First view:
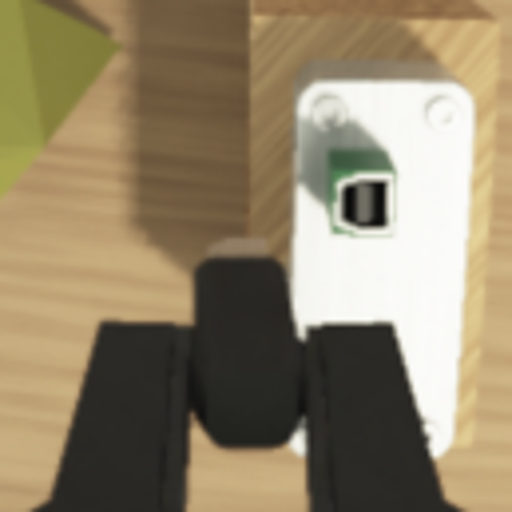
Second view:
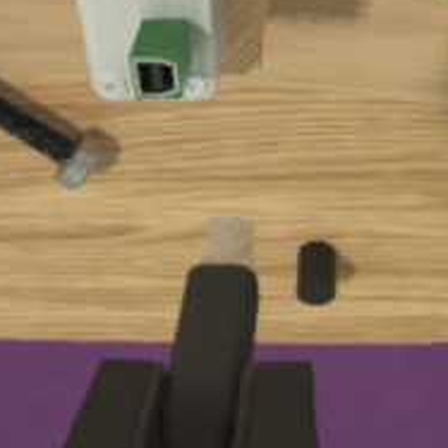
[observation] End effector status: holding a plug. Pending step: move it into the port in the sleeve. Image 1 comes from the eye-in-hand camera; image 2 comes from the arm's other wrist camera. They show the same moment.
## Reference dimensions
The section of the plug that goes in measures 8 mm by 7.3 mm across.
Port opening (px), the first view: [364, 204]
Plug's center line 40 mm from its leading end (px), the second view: [200, 433]
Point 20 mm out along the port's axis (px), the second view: [139, 138]
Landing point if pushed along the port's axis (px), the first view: [238, 184]
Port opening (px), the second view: [156, 77]
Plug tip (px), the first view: [236, 266]

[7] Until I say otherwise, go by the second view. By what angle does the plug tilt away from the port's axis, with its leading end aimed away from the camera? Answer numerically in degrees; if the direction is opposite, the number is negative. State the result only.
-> -1
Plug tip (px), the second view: [233, 231]

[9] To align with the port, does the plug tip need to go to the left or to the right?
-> Left

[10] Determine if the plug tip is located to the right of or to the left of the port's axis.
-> Right
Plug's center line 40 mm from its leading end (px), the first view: [249, 387]
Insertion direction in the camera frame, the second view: [0.00, -0.75, 0.66]
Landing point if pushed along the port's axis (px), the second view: [251, 88]
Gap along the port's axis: 41.9 mm

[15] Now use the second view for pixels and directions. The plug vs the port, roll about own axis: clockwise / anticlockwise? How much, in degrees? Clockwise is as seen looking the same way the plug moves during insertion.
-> Anticlockwise, 1 degree
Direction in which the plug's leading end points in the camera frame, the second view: [0.04, -0.75, 0.66]
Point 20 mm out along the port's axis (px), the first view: [375, 240]
